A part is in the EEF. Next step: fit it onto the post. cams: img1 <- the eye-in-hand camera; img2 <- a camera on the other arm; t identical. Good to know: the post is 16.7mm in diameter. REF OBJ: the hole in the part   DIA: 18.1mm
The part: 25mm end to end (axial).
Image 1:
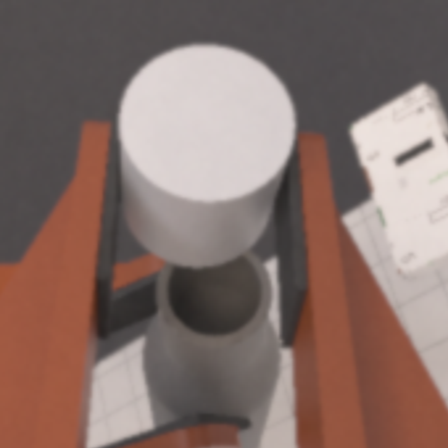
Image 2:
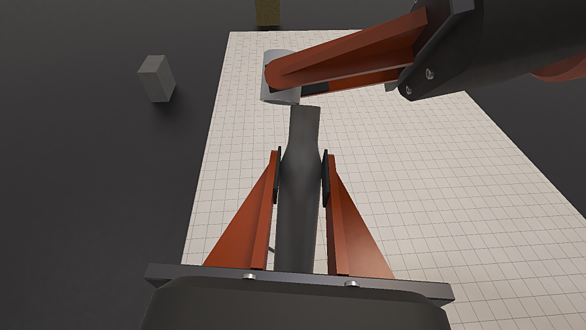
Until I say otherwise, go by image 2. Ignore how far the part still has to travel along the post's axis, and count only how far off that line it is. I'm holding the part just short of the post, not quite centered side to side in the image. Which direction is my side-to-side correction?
Rightward.
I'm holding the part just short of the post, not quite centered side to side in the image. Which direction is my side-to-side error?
Leftward.
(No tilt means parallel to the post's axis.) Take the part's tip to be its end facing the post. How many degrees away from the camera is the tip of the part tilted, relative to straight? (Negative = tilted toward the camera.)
-3°
